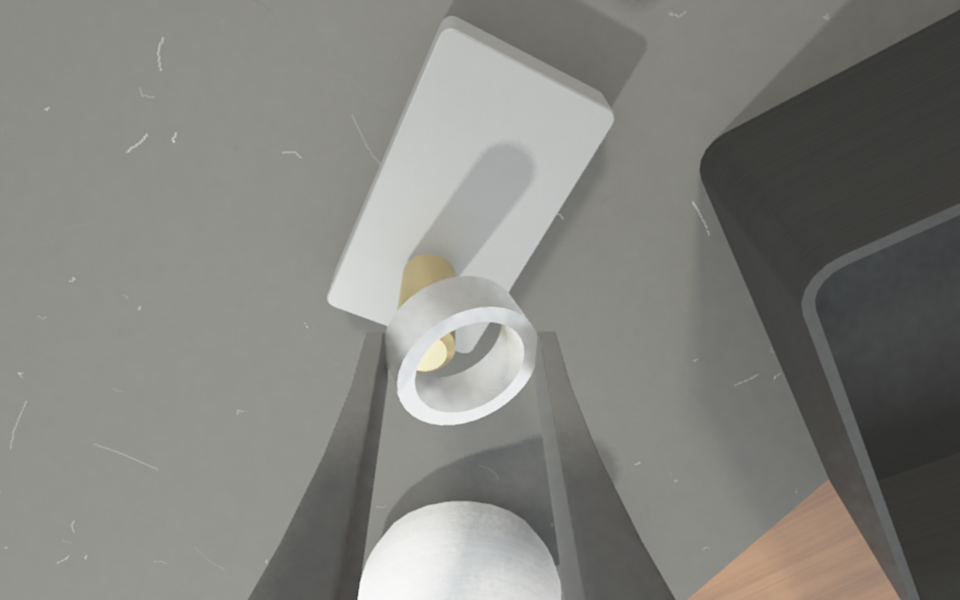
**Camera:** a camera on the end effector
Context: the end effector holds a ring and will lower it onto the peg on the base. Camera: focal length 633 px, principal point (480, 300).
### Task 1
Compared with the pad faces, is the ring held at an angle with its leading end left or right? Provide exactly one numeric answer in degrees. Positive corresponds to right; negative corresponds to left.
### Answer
-20
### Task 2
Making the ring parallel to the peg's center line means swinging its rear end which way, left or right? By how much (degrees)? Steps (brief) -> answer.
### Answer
Leading end at (451, 335)
10 mm back along its center line: (470, 367)
If it were straight, that would be at (450, 369)
The difference has a component of 19.1 px right
At about 5.47 px/mm, that's 19.1 / 5.47 = 3.5 mm
Its rear end leans asin(3.5 / 10) = 20° that way, so its leading end points left
Answer: Left, 20°
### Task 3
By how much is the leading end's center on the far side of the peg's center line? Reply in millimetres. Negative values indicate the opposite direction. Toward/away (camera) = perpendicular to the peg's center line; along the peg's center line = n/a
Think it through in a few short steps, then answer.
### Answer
Leading end at (451, 335), peg at (423, 352)
Gap along the axis ≈ 16.7 mm
Pushed straight on, it lands at (452, 287)
Its miss has a component of 66.3 px towards the camera
Scale that way ≈ 3.57 px/mm
Offset = 66.3 / 3.57 = 18.6 mm
Answer: -18.6
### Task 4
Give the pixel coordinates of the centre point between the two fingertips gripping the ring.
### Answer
(461, 352)
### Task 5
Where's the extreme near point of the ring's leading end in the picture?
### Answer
(455, 276)
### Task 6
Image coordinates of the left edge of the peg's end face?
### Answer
(400, 351)
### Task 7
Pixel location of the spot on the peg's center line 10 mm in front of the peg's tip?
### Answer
(421, 381)
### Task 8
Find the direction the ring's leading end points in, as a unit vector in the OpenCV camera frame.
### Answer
[-0.37, -0.56, 0.74]
